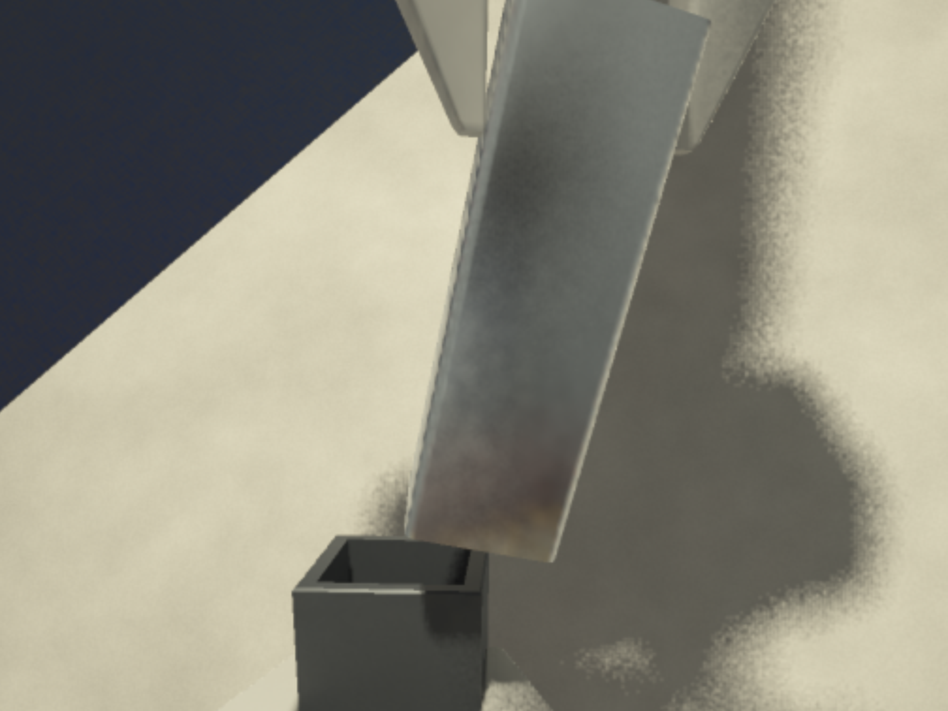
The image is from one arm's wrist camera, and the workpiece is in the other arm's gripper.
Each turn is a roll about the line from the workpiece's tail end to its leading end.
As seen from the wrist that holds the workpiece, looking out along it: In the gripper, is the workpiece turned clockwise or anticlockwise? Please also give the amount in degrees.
9° clockwise
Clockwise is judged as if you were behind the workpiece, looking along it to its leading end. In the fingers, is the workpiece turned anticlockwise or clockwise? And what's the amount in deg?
9° clockwise
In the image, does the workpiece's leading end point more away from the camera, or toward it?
away
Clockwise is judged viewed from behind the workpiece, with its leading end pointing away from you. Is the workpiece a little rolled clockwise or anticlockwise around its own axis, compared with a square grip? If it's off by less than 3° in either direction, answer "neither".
clockwise
